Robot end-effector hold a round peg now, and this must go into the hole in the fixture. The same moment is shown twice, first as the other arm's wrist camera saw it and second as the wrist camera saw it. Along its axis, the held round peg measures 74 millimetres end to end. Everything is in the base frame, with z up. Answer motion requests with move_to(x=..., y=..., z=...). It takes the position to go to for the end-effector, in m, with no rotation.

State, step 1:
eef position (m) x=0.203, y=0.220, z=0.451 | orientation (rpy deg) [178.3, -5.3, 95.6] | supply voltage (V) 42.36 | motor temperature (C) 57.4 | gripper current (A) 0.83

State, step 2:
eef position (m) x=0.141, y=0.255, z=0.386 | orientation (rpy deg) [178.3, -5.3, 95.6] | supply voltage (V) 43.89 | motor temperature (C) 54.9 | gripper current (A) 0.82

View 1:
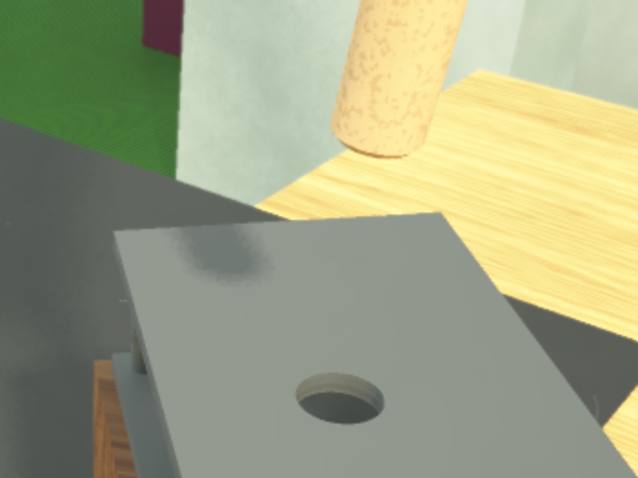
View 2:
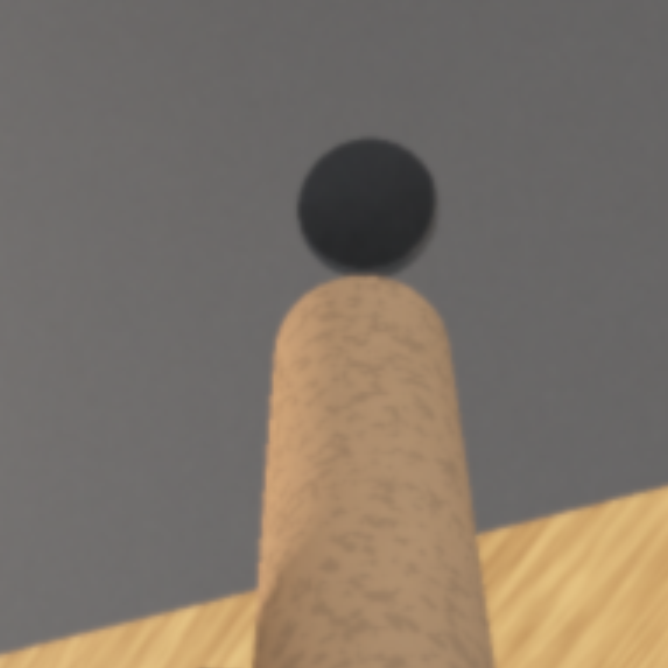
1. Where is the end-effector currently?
x=0.141, y=0.255, z=0.386

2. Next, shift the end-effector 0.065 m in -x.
move_to(x=0.076, y=0.255, z=0.386)

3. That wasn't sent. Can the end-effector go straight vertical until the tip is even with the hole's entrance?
move_to(x=0.141, y=0.255, z=0.343)
